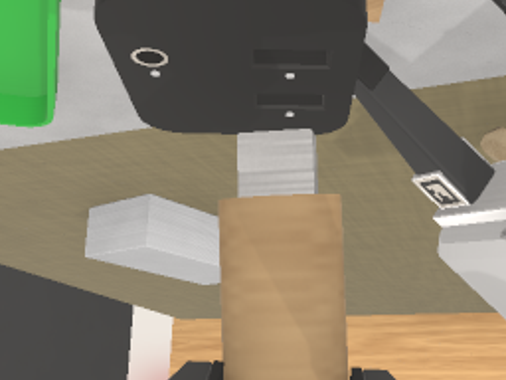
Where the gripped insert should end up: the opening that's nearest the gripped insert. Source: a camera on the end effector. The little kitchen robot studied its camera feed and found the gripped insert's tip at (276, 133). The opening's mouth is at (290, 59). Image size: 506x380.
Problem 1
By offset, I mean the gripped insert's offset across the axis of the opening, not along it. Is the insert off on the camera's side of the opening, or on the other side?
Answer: the camera's side
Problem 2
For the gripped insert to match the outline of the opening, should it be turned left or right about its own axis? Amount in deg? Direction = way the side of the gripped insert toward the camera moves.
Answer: Right, 9.4°
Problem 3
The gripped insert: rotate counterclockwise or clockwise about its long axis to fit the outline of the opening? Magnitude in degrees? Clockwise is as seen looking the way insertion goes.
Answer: Clockwise, 9.4°
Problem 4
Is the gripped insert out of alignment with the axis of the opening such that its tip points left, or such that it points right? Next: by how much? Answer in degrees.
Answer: Left, 3.3°
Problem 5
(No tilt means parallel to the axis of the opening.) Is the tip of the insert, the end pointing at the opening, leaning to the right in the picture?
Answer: No
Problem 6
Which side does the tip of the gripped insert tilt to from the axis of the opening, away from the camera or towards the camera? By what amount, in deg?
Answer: Towards, 11.8°
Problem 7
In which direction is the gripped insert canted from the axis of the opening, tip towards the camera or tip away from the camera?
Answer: Towards
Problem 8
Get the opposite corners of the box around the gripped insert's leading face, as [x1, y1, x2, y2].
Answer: [238, 128, 314, 138]
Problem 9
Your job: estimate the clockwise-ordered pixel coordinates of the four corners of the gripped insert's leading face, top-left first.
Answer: (238, 133), (310, 128), (314, 133), (245, 138)
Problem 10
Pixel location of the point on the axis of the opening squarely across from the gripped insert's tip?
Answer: (288, 142)
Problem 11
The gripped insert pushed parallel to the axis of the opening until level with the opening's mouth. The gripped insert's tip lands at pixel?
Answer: (279, 48)
